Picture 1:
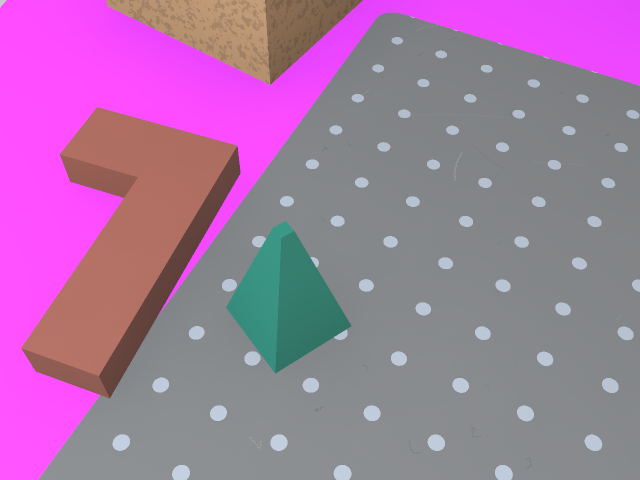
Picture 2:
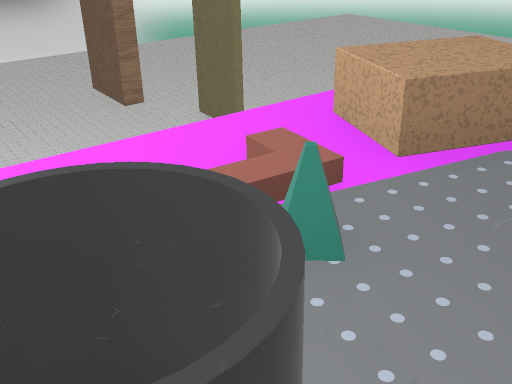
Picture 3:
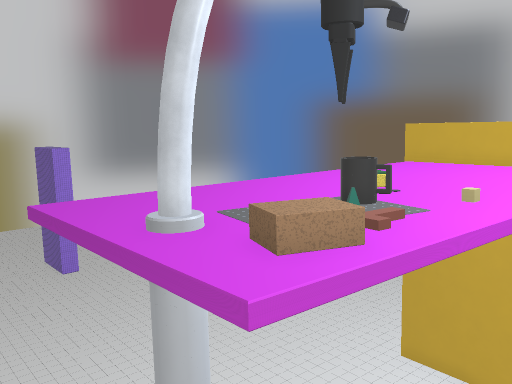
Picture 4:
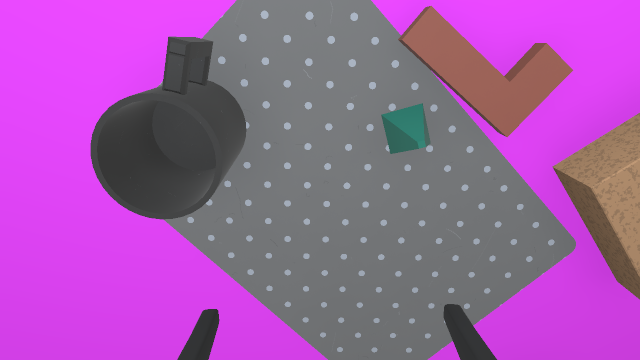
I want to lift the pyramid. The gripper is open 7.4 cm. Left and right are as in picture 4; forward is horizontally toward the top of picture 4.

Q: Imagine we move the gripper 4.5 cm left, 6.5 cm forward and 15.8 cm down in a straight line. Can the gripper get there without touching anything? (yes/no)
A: no
